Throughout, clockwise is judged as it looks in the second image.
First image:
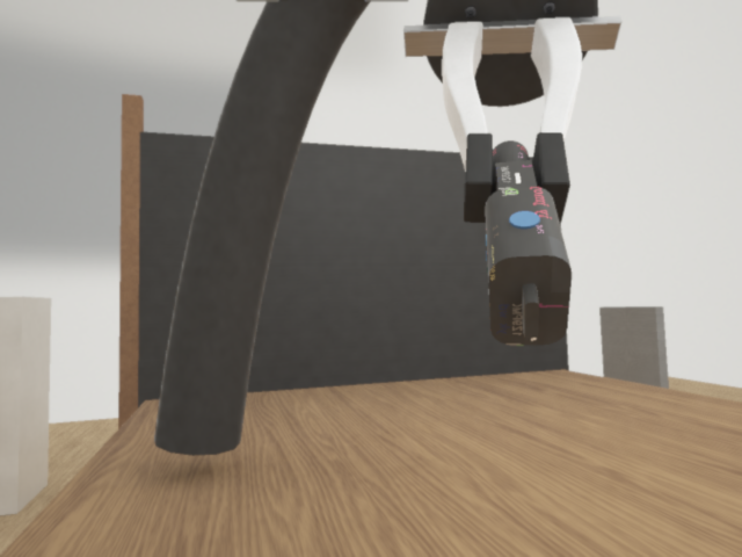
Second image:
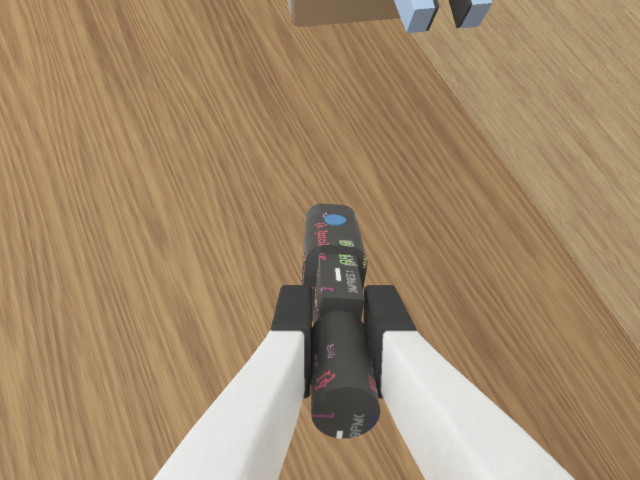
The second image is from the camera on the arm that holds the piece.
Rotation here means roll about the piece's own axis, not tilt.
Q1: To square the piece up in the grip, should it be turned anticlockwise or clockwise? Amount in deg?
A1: 5 degrees anticlockwise
